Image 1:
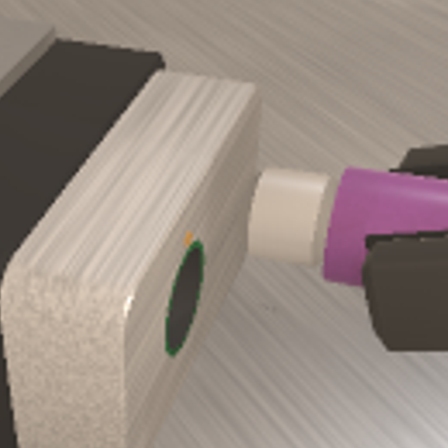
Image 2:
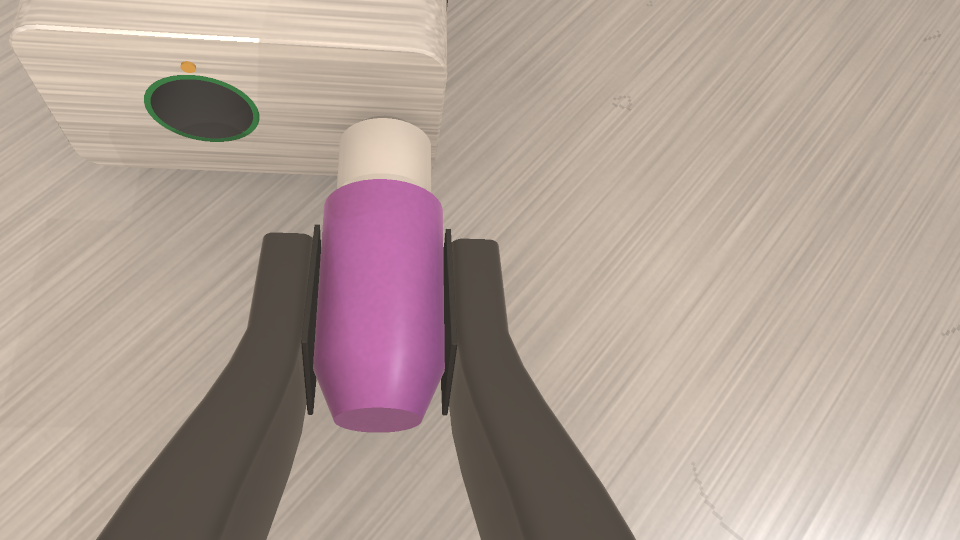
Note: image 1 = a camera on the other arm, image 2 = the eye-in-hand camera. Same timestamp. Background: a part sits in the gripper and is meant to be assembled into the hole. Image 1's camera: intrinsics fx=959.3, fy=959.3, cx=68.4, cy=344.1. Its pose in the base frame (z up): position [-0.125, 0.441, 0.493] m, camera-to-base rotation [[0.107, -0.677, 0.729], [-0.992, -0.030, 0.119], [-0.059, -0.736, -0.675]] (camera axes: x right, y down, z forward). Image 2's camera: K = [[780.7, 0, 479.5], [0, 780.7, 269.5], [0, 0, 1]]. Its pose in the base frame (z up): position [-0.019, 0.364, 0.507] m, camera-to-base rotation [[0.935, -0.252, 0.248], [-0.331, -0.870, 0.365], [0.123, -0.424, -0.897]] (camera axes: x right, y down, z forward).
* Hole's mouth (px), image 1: [185, 298]
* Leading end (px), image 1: [247, 209]
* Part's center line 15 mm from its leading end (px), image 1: [343, 225]
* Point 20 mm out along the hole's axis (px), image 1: [331, 332]
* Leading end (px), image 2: [385, 135]
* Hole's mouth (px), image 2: [202, 110]
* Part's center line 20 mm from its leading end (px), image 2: [382, 247]
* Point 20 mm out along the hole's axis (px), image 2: [185, 228]
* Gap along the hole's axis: 0.0010 m
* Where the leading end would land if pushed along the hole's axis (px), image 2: [386, 130]
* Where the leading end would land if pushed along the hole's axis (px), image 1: [241, 208]
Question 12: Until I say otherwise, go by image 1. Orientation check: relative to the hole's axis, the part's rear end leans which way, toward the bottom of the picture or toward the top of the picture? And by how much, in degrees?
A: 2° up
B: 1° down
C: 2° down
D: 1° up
A
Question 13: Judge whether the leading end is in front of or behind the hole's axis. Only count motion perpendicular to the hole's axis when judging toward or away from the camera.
Behind
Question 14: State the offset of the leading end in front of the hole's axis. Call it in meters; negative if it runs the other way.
-0.0233
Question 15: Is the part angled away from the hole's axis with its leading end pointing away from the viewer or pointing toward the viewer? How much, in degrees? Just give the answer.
1° away
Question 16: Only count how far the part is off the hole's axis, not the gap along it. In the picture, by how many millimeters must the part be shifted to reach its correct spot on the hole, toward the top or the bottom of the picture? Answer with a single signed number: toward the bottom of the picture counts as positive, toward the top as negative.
+14.5 mm
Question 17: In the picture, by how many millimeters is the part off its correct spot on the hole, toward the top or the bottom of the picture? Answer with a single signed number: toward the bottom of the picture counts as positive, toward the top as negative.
-14.5 mm
